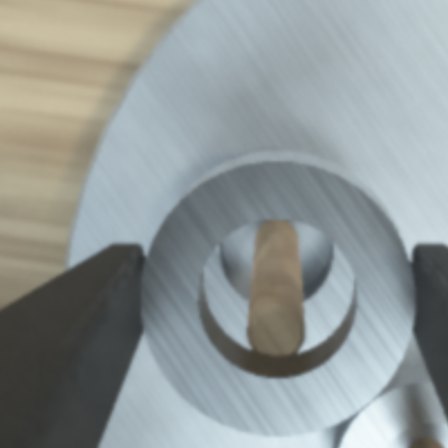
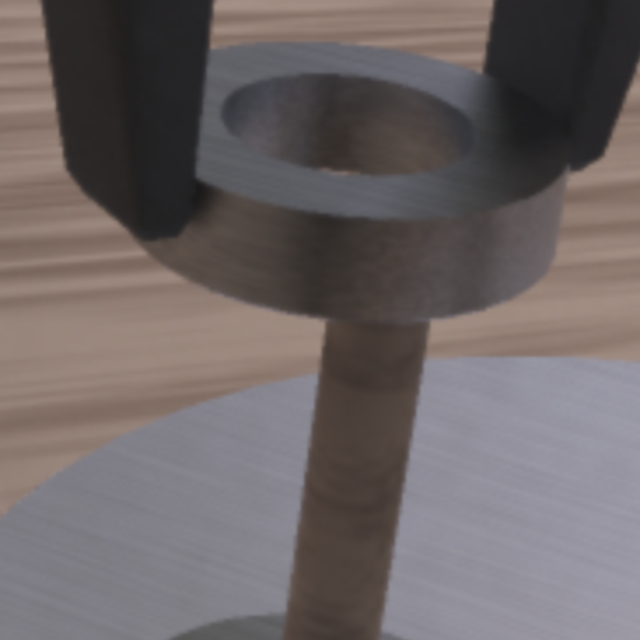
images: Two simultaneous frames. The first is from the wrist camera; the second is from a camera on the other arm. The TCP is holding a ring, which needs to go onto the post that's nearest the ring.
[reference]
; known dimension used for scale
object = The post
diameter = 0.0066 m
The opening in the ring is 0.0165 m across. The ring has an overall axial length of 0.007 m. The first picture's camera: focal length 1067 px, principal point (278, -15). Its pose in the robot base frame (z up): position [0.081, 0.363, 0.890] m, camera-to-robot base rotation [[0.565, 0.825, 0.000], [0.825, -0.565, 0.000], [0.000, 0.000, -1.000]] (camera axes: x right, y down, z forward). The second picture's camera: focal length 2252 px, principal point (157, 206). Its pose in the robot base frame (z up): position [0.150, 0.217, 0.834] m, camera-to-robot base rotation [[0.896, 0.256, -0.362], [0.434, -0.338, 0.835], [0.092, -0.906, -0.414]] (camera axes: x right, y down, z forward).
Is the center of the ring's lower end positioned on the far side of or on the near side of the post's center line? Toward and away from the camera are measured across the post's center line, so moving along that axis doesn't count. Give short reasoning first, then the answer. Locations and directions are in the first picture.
The first picture: leading end at (278, 279), post at (276, 334)
The second picture: leading end at (337, 222), post at (386, 269)
Let g be the gap along the axis, d the offset away from the first picture's camera, and s the offset to the right in the first picture
s ≈ 0.3 mm
In the first picture it looks -5.7 mm out along the axis: 0.31 g + 0.95 d = -5.7
In the second picture it looks 2.6 mm out along the axis: 0.9 g - 0.33 d + 0.27 s = 2.6
Solving: g = 0.5 mm, d = -6.2 mm
Answer: Near side

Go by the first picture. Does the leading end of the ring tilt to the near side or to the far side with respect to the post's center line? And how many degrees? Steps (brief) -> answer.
If it were straight, the ring would be seen about 15° from end-on
It's seen about 15° from end-on
Its tail end leans 15 - 15 = 0°
Answer: 0°
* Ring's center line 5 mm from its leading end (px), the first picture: (277, 293)
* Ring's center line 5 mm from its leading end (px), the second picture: (345, 152)
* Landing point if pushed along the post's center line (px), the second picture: (336, 228)
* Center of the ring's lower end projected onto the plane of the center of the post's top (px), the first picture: (278, 278)
